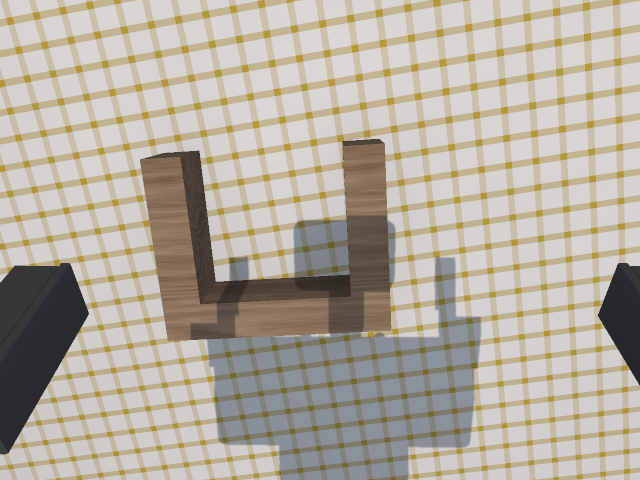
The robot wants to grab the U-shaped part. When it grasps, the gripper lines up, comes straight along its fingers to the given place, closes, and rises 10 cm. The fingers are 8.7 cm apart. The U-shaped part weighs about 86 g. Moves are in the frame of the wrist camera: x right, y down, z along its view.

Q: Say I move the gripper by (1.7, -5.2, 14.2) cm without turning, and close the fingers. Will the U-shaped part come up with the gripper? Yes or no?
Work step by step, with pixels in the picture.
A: Open fingertips: (267, 142) and (464, 140)
Their height above the table: 2.5 cm
Way in: clear.
The fingers overlap it by 0.9 cm from their tips.
Width at the pads: 1.7 cm
Once gripped, the pads press on it head-on.
Weight: about 86 g
Center of mass: (276, 258)
The pads can hold that.
Answer: Yes

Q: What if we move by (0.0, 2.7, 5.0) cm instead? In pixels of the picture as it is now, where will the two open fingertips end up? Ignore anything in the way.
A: (168, 373) and (499, 376)

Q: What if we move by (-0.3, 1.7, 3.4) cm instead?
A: (137, 347) and (512, 349)
